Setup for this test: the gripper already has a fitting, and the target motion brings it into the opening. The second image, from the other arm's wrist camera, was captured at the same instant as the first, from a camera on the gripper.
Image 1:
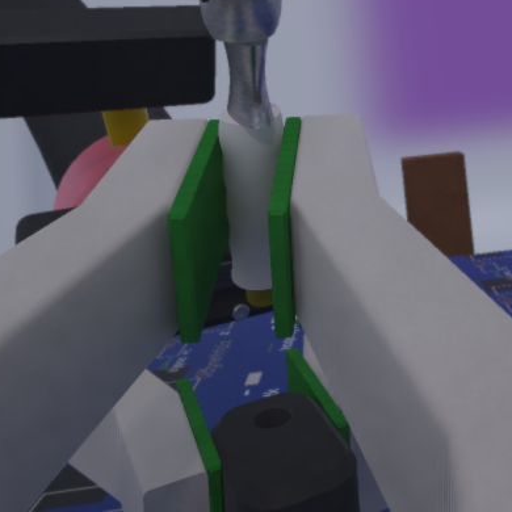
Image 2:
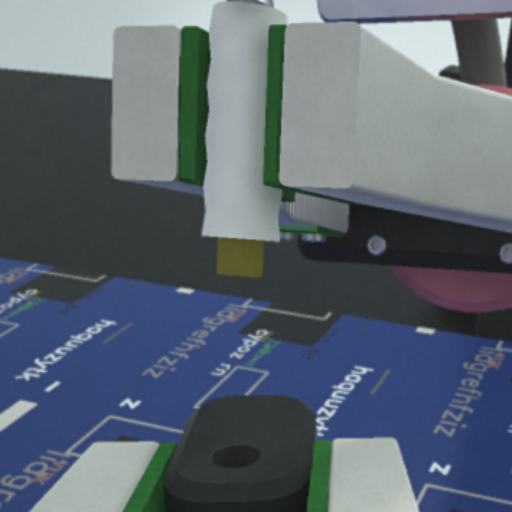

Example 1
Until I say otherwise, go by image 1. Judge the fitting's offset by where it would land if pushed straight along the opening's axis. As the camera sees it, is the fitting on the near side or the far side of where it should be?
the near side
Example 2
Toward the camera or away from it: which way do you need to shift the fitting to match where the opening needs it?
Away
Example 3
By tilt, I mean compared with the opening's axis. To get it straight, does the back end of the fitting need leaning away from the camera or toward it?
Away from the camera
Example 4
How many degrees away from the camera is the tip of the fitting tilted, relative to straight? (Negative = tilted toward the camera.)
15°
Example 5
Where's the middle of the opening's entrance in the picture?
[272, 416]
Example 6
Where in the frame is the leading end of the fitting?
[264, 296]
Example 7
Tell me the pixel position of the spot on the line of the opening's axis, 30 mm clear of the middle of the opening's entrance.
[260, 252]
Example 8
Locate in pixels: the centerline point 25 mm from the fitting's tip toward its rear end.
[254, 162]
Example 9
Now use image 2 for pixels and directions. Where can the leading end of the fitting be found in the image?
[239, 275]
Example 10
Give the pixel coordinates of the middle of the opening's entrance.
[235, 455]
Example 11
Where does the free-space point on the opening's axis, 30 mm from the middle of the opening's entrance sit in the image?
[220, 244]
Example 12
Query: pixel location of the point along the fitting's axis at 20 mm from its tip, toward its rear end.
[246, 122]
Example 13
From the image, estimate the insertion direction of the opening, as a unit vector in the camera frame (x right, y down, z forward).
[-0.03, 0.92, 0.38]
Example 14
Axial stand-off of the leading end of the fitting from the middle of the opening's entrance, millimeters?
24 mm
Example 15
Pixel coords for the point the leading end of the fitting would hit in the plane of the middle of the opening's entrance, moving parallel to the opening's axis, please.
[249, 436]
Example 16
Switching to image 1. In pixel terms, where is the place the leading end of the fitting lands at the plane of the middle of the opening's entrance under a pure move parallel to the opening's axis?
[274, 435]
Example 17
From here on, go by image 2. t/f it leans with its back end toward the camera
false
